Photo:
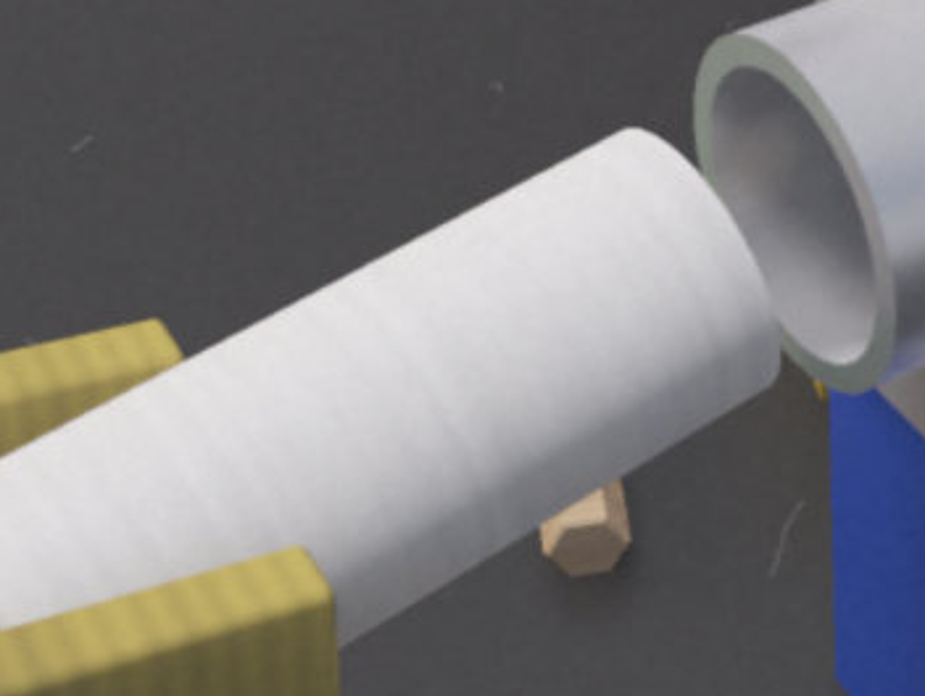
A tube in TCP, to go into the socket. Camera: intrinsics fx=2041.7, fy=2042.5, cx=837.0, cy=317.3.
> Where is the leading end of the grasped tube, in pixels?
(691,261)
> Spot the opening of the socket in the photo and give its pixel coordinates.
(789,216)
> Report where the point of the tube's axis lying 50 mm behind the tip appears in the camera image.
(233,522)
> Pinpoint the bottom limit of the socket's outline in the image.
(846,362)
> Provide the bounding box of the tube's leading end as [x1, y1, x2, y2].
[608, 129, 780, 389]
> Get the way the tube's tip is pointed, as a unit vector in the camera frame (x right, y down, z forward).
[0.78, -0.47, 0.40]
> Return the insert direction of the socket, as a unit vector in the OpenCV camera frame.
[0.84, -0.35, 0.41]
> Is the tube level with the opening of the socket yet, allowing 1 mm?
no
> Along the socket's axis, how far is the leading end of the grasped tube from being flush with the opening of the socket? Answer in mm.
11.2 mm
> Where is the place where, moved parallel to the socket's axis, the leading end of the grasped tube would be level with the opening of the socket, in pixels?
(788,223)
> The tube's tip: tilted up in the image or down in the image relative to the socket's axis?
up
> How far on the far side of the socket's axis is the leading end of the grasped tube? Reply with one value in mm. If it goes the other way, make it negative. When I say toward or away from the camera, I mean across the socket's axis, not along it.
0.8
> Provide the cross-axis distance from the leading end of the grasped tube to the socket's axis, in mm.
1.0 mm
